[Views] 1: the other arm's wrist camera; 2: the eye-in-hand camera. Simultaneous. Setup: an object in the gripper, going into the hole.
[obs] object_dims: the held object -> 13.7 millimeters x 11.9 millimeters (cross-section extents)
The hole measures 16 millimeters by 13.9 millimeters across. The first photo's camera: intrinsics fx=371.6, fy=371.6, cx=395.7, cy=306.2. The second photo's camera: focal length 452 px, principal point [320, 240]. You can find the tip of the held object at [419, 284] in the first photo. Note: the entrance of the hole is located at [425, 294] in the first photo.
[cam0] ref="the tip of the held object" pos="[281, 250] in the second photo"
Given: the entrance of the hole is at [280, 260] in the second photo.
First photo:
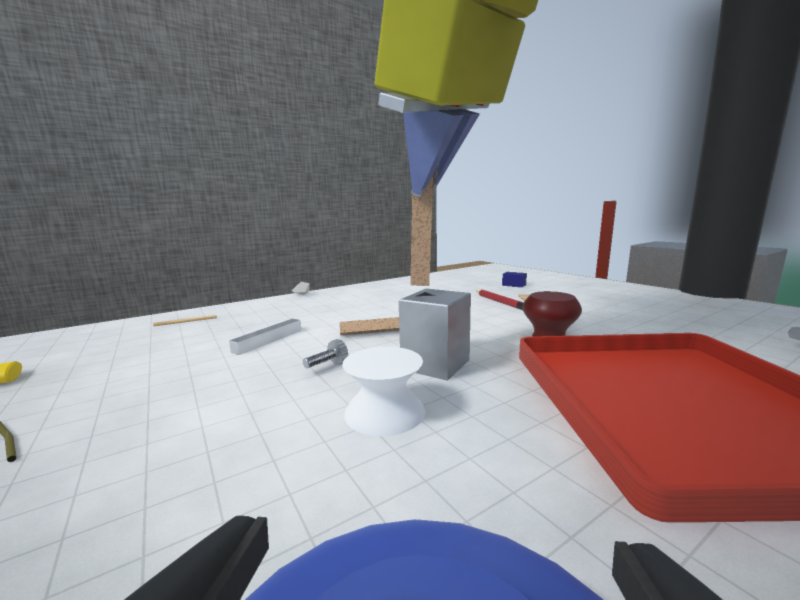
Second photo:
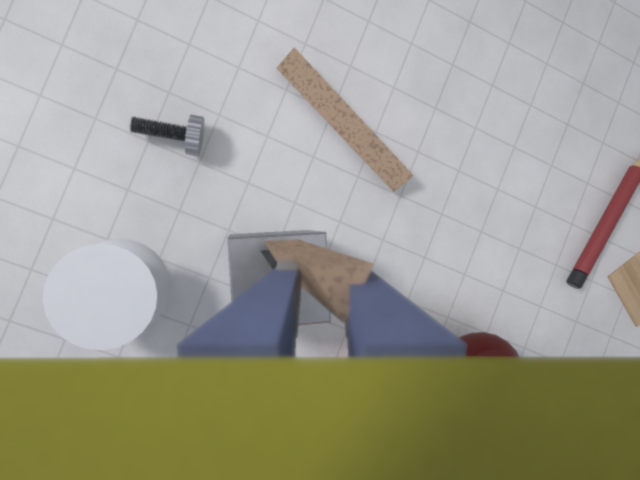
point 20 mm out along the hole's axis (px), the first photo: [425, 267]
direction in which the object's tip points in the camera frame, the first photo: [-0.01, 0.97, 0.24]
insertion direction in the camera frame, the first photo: [0.03, 0.96, 0.26]
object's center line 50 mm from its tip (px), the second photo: [306, 264]
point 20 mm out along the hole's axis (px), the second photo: [285, 265]
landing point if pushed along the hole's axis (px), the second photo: [279, 249]
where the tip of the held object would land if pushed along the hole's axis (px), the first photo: [419, 294]
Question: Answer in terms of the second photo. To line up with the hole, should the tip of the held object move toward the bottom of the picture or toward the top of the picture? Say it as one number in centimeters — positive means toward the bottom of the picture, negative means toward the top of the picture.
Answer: 0.46
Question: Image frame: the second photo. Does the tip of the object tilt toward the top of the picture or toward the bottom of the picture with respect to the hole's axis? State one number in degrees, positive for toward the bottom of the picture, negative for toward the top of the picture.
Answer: -1
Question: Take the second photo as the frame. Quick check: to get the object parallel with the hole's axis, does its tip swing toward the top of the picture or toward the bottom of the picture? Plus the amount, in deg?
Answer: down, 1°
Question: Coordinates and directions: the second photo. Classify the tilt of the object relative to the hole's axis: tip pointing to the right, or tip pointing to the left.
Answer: left
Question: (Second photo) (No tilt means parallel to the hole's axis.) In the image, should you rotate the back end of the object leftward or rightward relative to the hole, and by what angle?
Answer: Leftward, 3°
